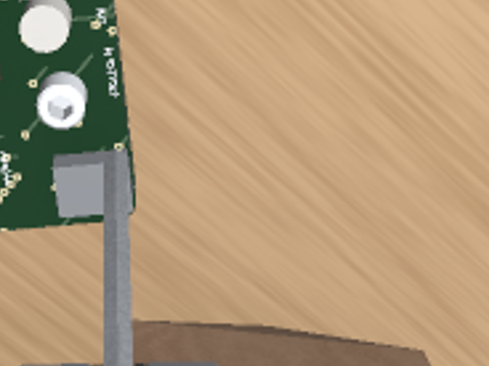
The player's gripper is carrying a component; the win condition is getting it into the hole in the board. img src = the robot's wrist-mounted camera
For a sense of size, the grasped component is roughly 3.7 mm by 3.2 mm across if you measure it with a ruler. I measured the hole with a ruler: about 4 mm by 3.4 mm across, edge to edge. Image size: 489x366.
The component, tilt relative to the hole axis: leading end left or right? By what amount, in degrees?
3° left

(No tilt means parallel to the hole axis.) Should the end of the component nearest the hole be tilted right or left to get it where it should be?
right

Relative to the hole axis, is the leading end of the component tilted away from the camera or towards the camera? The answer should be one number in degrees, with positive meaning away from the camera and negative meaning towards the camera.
-11

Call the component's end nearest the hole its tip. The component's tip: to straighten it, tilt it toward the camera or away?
Away, by 11°.

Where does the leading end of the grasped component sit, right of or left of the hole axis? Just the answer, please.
Right

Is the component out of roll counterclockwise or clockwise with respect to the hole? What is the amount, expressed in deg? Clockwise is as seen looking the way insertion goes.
6° clockwise

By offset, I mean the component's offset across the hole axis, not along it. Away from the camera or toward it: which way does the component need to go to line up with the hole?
toward

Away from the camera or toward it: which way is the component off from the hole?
away
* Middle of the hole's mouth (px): (60, 107)
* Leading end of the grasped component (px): (115, 158)
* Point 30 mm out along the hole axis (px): (42, 206)
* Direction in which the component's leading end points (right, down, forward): [-0.03, -0.57, 0.82]
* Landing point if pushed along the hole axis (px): (116, 139)
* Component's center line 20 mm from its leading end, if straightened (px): (112, 229)
